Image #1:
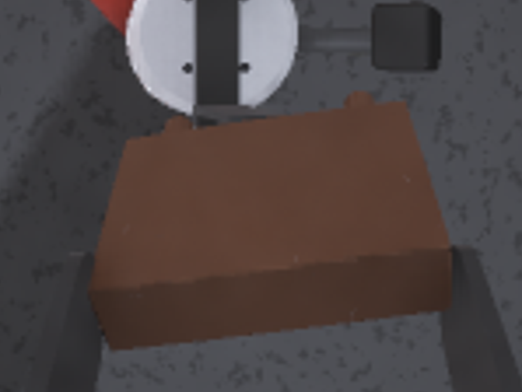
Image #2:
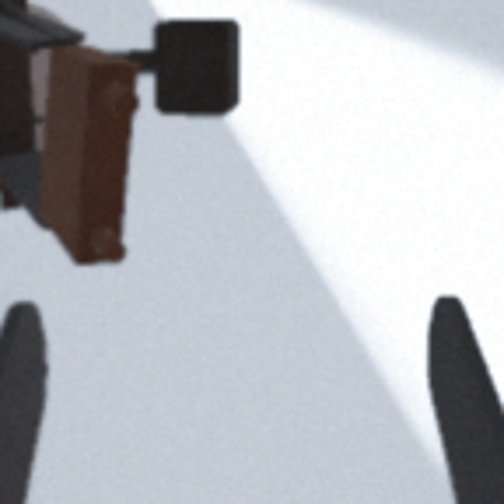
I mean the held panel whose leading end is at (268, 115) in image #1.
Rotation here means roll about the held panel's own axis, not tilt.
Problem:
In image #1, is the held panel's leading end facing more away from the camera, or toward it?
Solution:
Away

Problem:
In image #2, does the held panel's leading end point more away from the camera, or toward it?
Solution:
Toward

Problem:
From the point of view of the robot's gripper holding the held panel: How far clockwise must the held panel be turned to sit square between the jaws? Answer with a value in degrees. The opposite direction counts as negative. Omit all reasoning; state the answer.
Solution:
8
